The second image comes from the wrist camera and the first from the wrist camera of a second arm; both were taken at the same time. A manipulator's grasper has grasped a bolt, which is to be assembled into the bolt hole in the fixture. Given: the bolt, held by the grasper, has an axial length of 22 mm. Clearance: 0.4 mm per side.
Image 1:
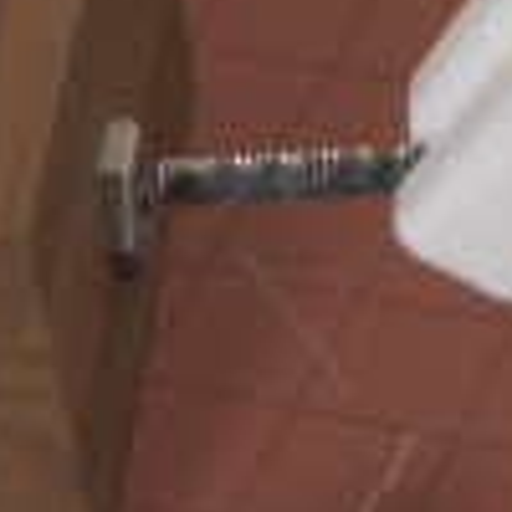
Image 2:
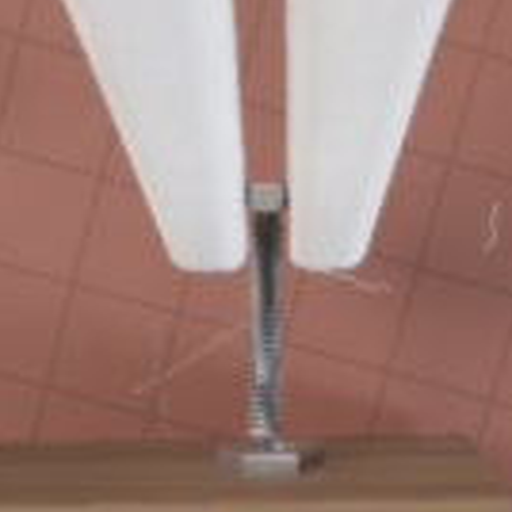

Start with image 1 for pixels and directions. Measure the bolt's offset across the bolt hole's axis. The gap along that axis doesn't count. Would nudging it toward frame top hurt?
Yes
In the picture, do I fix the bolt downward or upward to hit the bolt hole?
Fix it downward in the picture.
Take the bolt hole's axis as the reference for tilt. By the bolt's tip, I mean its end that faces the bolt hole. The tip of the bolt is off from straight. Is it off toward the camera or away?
away
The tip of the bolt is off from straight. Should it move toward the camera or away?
toward
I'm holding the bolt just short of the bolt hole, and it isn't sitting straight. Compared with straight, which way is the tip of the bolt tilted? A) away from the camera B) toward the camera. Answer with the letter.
A
